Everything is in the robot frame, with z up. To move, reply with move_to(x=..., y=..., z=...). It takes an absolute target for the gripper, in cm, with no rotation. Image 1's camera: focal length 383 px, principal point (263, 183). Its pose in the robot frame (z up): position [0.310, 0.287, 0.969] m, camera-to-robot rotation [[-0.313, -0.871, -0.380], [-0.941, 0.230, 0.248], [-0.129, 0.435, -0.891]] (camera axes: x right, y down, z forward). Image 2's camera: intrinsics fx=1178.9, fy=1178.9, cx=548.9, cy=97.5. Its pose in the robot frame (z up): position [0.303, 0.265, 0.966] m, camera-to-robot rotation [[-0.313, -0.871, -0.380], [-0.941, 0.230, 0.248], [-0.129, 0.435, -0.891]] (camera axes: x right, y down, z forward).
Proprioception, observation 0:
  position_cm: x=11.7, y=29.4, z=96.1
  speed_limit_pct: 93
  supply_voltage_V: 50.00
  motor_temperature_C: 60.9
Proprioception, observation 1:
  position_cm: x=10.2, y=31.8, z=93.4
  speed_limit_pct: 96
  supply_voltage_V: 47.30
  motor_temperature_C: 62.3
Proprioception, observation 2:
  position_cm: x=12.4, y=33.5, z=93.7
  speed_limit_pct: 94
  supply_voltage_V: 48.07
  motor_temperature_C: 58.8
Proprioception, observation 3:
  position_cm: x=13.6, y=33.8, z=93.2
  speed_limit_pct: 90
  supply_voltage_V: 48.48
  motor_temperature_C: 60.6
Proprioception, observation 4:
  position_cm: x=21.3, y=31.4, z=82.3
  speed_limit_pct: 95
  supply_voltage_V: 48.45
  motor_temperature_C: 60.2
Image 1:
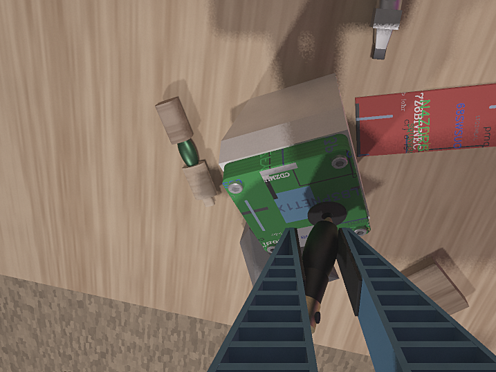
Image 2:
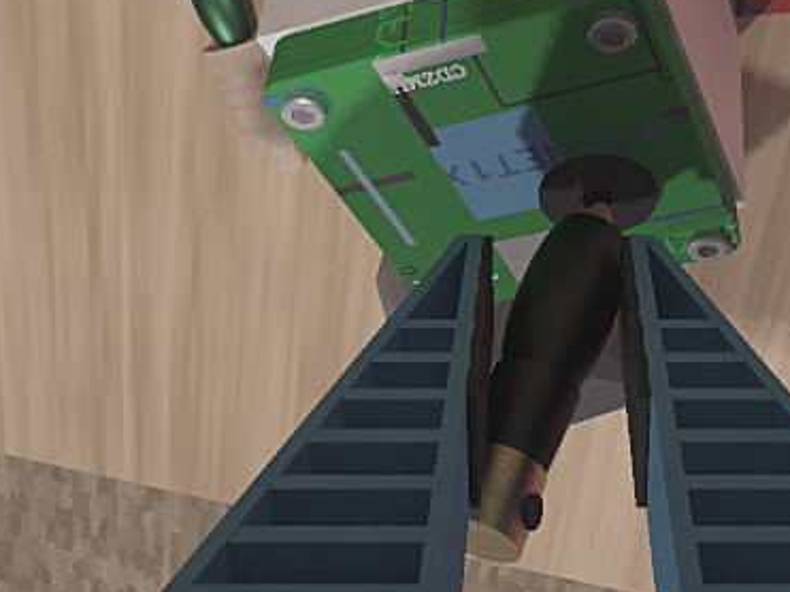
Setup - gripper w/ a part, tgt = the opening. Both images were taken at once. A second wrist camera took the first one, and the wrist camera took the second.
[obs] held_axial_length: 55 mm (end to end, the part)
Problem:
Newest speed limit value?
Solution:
95%
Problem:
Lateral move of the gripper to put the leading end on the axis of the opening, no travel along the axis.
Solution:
move_to(x=21.2, y=31.5, z=82.3)
